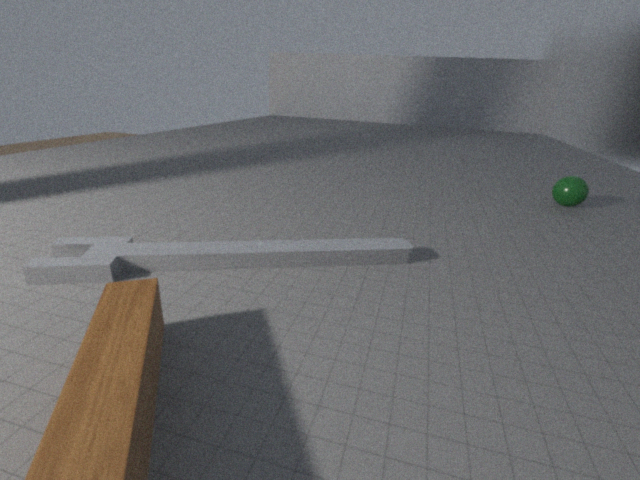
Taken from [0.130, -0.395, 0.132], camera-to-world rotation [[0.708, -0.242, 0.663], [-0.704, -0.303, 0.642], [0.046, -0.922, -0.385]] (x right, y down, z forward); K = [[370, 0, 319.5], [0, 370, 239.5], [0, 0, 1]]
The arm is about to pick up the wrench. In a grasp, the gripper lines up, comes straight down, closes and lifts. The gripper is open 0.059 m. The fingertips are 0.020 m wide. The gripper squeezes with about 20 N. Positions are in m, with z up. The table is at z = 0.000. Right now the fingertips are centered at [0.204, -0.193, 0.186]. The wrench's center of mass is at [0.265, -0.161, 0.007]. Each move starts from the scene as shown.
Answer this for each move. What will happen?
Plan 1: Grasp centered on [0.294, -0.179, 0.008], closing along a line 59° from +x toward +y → It slips out as the fingers close.
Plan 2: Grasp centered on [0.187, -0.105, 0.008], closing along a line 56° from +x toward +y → It swings in the fingers, since they grip too far from its center of mass.
